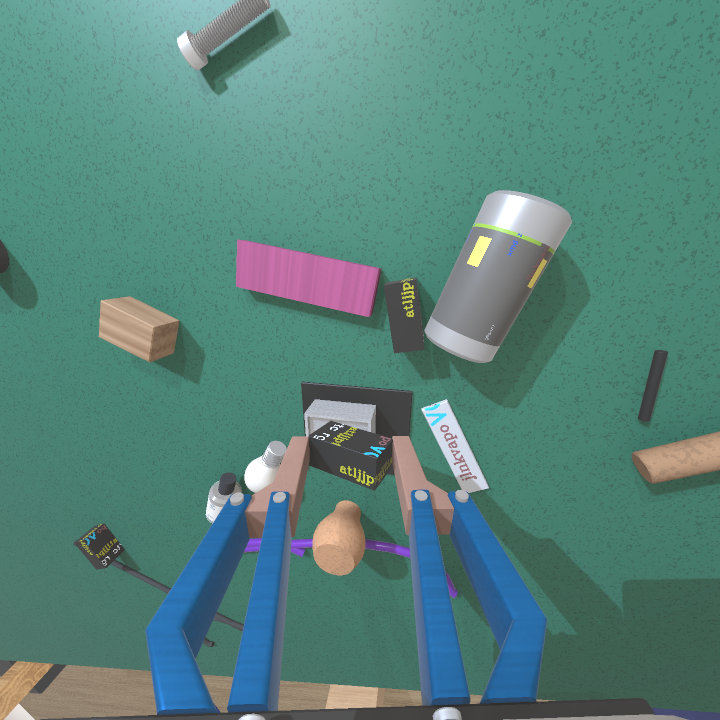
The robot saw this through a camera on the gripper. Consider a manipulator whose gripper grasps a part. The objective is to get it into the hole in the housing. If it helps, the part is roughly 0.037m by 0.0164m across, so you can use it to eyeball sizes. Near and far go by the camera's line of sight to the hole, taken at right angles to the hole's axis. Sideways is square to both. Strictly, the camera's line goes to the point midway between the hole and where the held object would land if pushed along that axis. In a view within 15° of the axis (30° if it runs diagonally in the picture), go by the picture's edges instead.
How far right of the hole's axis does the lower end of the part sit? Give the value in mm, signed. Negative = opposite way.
+14.4
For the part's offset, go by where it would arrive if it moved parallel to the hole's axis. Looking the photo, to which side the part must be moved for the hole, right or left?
Left
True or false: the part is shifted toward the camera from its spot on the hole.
True
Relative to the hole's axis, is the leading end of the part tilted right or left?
right
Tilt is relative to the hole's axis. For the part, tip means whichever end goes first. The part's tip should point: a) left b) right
a
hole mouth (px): (337, 432)
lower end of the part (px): (360, 443)
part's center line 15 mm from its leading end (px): (345, 456)
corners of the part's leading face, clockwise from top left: (330, 420), (393, 438), (391, 468), (330, 447)
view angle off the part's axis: 39°
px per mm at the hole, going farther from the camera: 1.3
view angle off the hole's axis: 37°
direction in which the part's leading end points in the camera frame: [0.47, -0.19, 0.86]
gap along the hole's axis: 23.5 mm
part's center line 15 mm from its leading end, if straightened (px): (353, 461)
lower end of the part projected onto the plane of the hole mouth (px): (367, 420)
